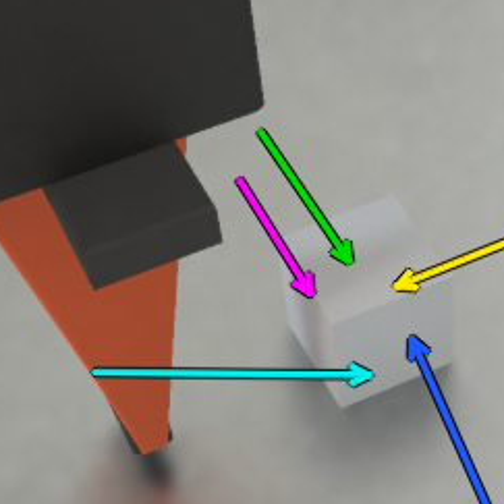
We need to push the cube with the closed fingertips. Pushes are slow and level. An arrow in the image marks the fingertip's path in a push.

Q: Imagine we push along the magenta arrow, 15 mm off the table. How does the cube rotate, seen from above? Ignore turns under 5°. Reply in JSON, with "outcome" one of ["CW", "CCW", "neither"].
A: {"outcome": "CCW"}
